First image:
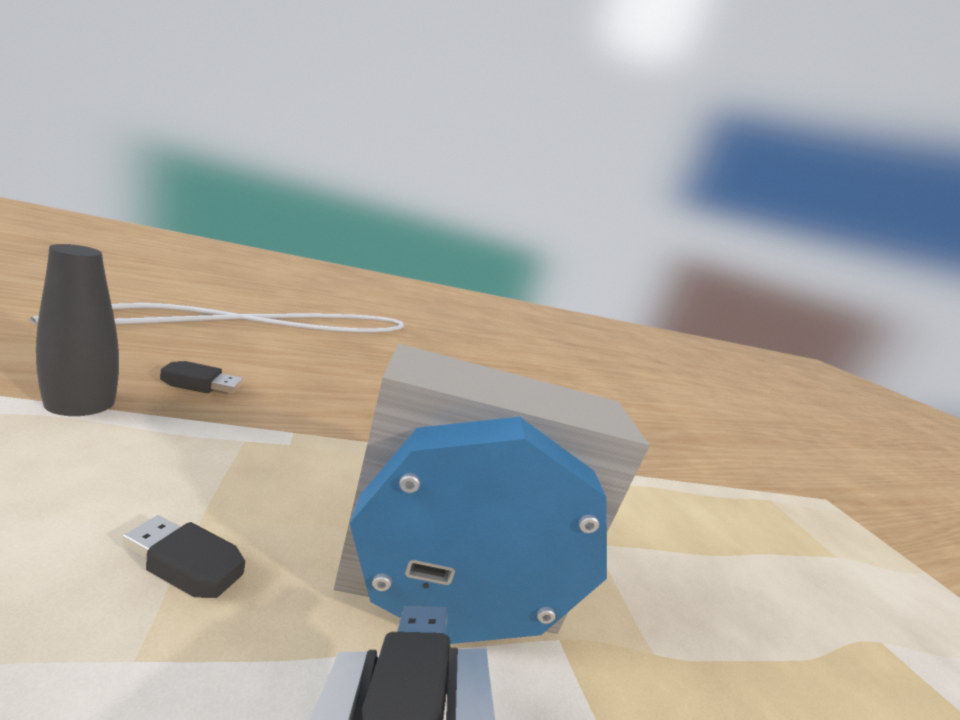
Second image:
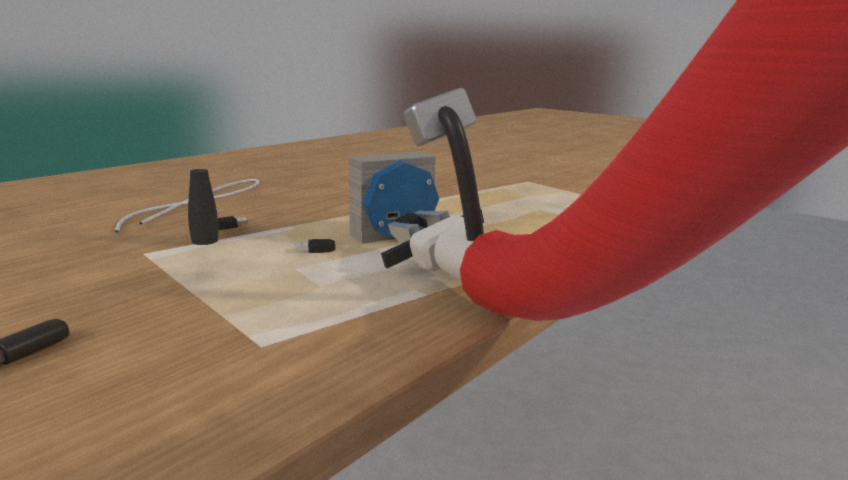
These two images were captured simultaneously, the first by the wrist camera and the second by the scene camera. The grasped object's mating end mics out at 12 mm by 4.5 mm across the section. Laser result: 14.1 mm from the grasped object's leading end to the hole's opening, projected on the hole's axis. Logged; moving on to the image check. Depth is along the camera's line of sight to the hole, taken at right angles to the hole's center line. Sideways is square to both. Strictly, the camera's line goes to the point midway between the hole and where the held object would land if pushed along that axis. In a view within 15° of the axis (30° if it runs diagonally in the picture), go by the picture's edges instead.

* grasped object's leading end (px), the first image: (425,612)
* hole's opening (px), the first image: (430,572)
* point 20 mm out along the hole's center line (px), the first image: (424,632)
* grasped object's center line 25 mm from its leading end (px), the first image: (407,695)
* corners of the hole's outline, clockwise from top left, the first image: (412,562), (451,570), (447,582), (408,574)
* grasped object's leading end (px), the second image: (399,218)
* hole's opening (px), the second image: (393,215)
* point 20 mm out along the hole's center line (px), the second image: (402,220)
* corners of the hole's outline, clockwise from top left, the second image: (387,213), (398,212), (398,217), (387,218)
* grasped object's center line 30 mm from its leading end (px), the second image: (410,222)
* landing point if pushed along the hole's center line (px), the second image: (392,215)
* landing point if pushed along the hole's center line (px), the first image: (429,572)

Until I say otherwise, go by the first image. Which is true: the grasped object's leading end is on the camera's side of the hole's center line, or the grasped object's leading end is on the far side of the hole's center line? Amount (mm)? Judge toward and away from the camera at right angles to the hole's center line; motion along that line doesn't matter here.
0 mm

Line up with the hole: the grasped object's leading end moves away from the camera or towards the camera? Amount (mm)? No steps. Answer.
0 mm

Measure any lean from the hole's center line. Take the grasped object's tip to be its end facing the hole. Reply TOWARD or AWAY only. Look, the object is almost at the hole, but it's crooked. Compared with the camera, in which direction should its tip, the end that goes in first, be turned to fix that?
TOWARD

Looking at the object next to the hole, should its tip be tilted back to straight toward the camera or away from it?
Its tip should be tilted back toward the camera.

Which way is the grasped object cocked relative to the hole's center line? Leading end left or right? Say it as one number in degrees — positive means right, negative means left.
5

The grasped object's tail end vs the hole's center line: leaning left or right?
left

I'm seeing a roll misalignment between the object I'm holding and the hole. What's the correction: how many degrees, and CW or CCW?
16° CW

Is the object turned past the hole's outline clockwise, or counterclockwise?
counterclockwise
